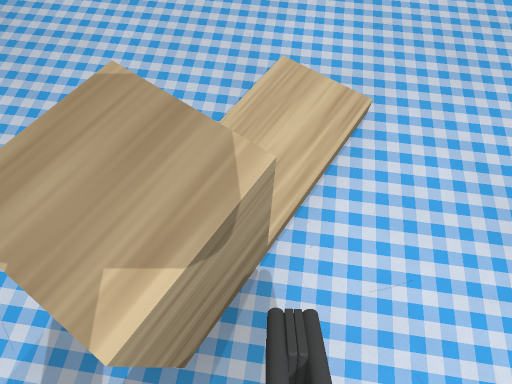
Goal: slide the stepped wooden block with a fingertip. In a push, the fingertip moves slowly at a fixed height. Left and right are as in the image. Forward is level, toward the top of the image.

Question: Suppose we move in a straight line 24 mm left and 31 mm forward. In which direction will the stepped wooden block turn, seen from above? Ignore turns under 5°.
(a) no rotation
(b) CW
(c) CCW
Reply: a
